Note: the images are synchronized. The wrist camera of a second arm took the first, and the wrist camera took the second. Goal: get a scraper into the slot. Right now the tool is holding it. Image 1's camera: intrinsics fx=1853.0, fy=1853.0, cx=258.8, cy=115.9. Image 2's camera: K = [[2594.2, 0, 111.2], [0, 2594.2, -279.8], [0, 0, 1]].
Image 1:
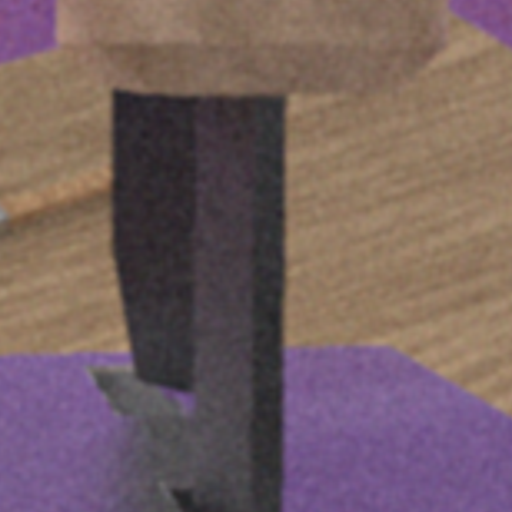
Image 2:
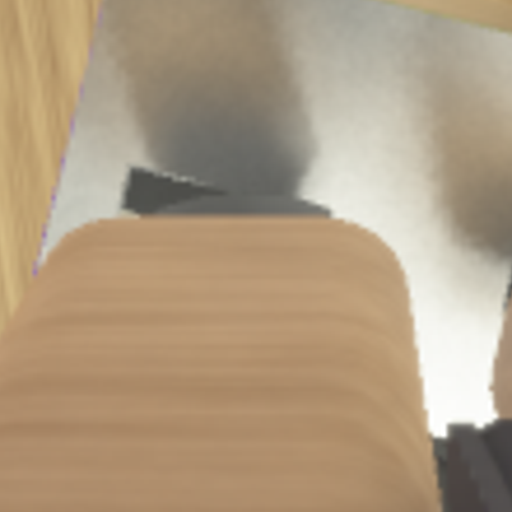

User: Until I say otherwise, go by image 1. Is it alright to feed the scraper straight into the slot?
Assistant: No. Tilt the scraper's rear end 3 degrees nearer to the camera, pivoting on its tip. Twist it 15 degrees clockwise, as seen from its rear end. Move the scraper 2.0 mm to the left and 1.6 mm further from the camera. Then slide it straight in.
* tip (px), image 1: (165, 386)
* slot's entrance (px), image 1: (133, 388)
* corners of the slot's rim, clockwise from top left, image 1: (89, 366), (143, 365), (183, 412), (121, 414)
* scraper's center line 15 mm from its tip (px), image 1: (164, 142)
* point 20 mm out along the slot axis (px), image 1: (135, 66)
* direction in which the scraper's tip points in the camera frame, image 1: [0.01, 1.00, -0.02]
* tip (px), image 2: (248, 200)
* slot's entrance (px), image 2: (221, 214)
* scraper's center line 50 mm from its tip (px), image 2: (222, 333)
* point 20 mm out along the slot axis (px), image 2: (225, 263)
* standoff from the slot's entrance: 0.4 mm
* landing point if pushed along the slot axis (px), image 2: (248, 199)
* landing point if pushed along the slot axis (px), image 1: (165, 392)
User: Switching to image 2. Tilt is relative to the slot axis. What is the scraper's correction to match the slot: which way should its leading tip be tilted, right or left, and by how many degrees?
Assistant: Left, 3 degrees
